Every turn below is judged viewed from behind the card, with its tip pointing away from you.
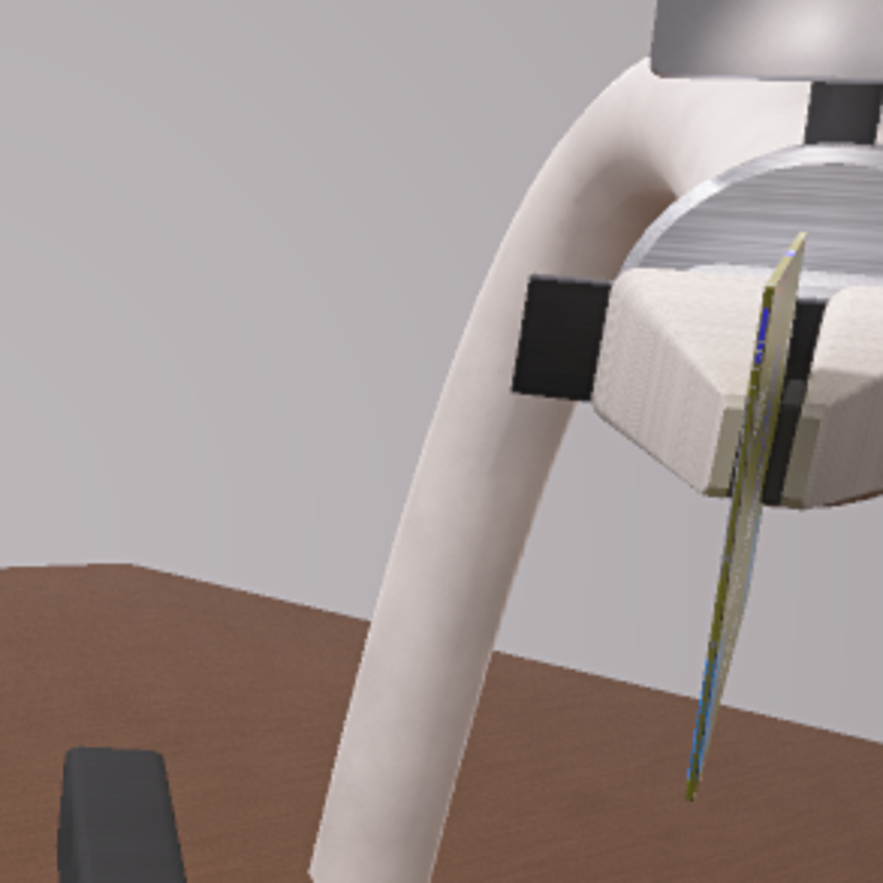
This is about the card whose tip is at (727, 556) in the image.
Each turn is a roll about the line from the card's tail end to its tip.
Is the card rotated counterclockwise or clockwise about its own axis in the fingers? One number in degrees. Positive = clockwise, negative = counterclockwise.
3

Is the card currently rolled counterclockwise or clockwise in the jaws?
Clockwise

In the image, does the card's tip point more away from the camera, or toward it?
Toward
